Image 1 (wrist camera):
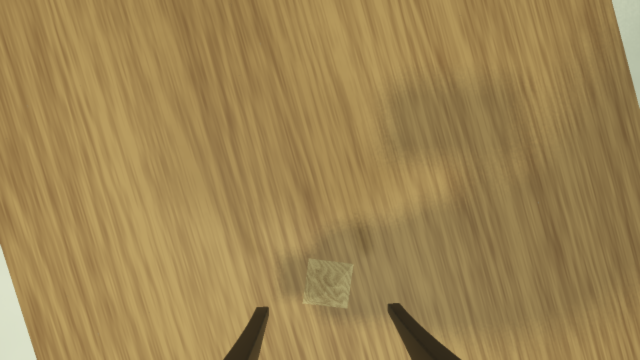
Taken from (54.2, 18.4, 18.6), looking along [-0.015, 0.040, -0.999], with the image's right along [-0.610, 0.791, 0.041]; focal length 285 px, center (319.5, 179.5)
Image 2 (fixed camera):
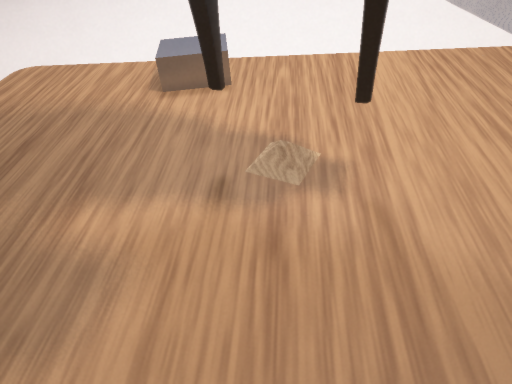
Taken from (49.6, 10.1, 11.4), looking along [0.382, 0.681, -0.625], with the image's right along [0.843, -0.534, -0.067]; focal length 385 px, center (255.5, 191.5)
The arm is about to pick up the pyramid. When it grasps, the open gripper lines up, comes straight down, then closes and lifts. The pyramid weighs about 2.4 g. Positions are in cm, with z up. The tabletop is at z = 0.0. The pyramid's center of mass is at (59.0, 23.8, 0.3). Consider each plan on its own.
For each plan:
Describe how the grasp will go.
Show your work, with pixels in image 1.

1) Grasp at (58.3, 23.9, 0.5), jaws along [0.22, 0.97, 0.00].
Open fingertips: (306, 241) and (367, 315)
Their height above the table: 0.5 cm
Way in: clear.
The fingers overlap it by 0.5 cm from their tips.
They meet a corner or a slope.
That's too steep for friction to hold.
Answer: It slips out of the fingers as they lift.

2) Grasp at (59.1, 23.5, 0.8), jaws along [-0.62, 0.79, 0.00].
Open fingertips: (275, 287) and (374, 285)
Their height above the table: 0.8 cm
Way in: clear.
The fingers overlap it by 0.4 cm from their tips.
They meet a corner or a slope.
That's too steep for friction to hold.
Answer: It slips out of the fingers as they lift.
